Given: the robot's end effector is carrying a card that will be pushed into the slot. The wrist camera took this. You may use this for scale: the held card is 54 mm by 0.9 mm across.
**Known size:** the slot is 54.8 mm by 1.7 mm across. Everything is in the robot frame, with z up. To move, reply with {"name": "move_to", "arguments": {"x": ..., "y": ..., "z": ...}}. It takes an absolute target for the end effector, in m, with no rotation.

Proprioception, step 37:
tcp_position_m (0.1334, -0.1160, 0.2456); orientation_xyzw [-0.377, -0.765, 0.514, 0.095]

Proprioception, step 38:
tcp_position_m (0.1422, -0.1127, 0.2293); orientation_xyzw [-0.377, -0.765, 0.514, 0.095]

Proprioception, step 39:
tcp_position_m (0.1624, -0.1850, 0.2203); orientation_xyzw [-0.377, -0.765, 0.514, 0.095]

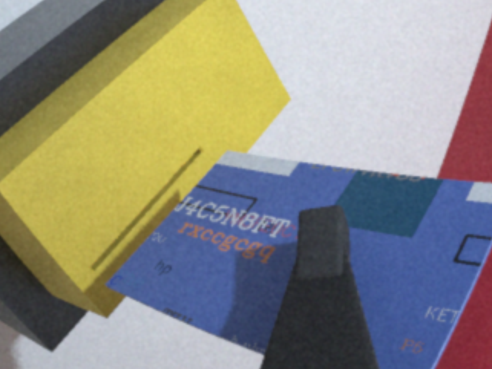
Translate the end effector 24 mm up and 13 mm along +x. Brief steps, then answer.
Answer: Now at (0.1624, -0.1850, 0.2203)
Move by (0.0130, 0.0000, 0.0240)
x: 0.1624 + 0.0130 = 0.1754
y: -0.1850 + 0.0000 = -0.1850
z: 0.2203 + 0.0240 = 0.2443
Final answer: {"name": "move_to", "arguments": {"x": 0.1754, "y": -0.1850, "z": 0.2443}}
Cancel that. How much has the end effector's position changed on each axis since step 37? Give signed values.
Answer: (0.0290, -0.0690, -0.0253)
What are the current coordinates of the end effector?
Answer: (0.1624, -0.1850, 0.2203)
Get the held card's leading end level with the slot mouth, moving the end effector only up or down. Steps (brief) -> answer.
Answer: Now at (0.1624, -0.1850, 0.2203)
Move by (0.0000, 0.0000, -0.0228)
x: 0.1624 + 0.0000 = 0.1624
y: -0.1850 + 0.0000 = -0.1850
z: 0.2203 - 0.0228 = 0.1975
Final answer: {"name": "move_to", "arguments": {"x": 0.1624, "y": -0.1850, "z": 0.1975}}
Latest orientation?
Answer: [-0.377, -0.765, 0.514, 0.095]
